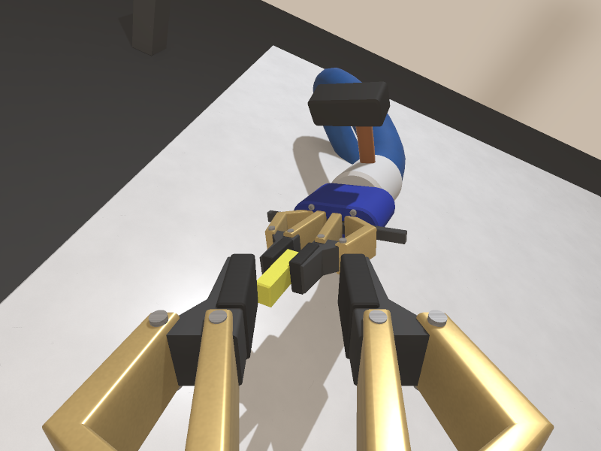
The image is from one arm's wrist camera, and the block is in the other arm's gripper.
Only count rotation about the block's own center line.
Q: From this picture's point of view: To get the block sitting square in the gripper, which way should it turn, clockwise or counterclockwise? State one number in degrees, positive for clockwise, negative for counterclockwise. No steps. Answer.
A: -6.8
